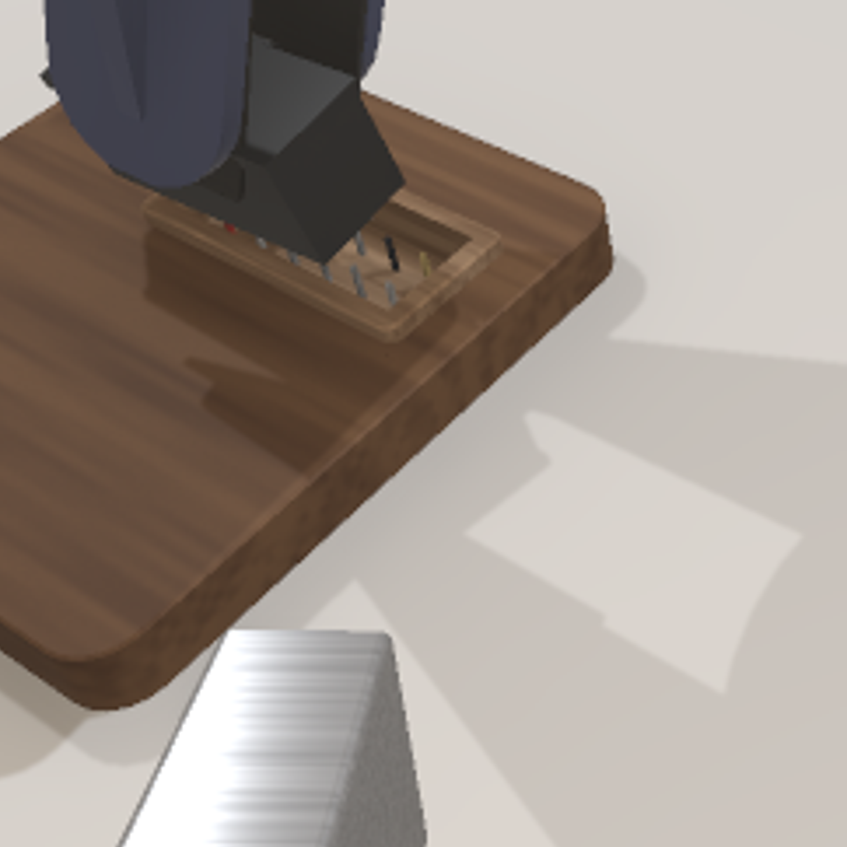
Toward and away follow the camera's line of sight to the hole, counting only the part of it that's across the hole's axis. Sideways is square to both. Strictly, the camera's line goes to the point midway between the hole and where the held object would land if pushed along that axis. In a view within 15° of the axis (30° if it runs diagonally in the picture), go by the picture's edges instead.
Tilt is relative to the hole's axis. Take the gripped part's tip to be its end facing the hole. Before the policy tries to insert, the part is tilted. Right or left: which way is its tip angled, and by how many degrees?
Right, 10 degrees

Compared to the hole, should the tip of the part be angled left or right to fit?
Left.

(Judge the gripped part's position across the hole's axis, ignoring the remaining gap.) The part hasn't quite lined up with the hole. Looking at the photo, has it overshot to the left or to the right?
It has overshot to the left.

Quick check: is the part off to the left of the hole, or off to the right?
It's off to the left.

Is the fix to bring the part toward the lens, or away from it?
Toward the lens, 2 mm.

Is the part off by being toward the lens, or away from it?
Away from the lens, 2 mm.

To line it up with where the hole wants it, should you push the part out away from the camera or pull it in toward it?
Pull in

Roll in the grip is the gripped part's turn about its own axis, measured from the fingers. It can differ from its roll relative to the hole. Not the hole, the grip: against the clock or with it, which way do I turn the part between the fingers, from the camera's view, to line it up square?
against

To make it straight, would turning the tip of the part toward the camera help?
Yes

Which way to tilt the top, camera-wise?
Away from the camera.

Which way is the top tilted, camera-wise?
Toward the camera.
